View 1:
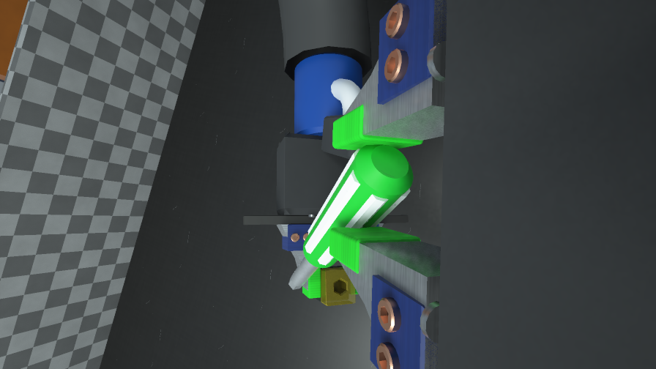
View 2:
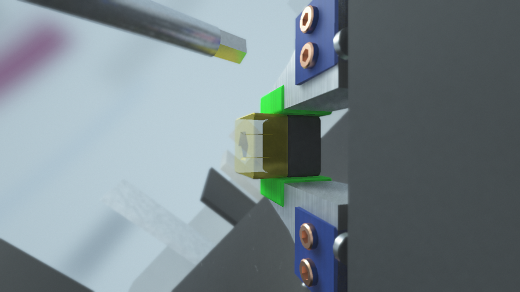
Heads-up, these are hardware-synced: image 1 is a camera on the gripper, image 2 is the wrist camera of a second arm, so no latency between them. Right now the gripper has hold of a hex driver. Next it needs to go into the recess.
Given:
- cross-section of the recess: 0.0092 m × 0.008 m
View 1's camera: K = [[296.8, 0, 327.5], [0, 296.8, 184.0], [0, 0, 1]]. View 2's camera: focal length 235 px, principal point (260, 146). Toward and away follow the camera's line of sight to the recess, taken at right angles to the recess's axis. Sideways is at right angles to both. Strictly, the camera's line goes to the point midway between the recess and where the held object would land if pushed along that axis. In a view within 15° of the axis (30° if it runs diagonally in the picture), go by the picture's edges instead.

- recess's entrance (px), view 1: (340, 286)
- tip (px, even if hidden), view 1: (295, 283)
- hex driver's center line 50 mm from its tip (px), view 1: (315, 256)
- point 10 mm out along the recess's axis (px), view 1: (346, 288)
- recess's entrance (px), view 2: (243, 145)
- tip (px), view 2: (240, 51)
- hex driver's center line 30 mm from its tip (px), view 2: (136, 15)
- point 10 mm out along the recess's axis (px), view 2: (213, 145)
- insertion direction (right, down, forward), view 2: [0.93, 0.00, 0.37]
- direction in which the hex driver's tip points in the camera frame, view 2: [0.74, 0.01, 0.67]
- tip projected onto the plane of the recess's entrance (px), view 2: (247, 52)
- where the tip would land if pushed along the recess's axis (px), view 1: (294, 282)
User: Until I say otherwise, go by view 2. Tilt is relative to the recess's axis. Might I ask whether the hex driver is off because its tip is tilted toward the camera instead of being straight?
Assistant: No
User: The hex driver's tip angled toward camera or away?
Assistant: away
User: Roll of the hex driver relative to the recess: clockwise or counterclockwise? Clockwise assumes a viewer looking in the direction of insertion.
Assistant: clockwise
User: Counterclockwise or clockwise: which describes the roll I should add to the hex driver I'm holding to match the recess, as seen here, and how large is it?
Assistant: Counterclockwise, 24°.
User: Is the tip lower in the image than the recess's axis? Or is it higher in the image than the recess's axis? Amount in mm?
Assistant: higher, 30.3 mm
